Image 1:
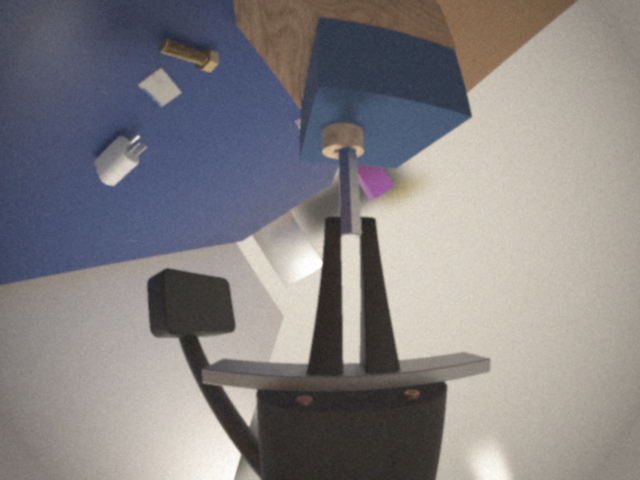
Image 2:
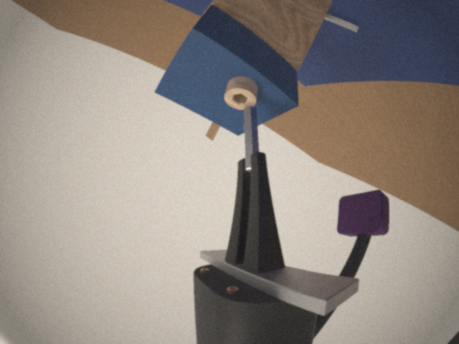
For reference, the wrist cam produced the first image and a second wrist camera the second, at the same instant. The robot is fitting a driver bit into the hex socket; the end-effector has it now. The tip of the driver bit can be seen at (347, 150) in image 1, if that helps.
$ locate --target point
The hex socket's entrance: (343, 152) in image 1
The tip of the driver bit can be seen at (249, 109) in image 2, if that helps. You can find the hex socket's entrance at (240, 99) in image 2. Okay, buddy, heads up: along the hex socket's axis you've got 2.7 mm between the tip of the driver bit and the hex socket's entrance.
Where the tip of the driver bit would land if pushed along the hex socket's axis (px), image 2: (250, 106)
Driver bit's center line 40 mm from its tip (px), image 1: (350, 236)
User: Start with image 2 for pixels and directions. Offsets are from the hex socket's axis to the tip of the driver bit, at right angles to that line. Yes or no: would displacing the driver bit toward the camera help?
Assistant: Yes
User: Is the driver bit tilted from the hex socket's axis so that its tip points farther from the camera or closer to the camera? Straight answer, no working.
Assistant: Closer
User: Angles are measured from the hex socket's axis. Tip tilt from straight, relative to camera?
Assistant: 5° toward the camera.
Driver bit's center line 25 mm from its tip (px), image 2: (251, 145)
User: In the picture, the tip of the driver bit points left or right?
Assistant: left
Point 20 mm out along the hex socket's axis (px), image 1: (343, 191)
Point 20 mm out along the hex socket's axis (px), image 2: (234, 125)
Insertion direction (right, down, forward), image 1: [0.01, -1.00, 0.04]
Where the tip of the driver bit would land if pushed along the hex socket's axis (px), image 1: (346, 145)
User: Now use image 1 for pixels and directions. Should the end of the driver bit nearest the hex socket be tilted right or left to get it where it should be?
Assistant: right
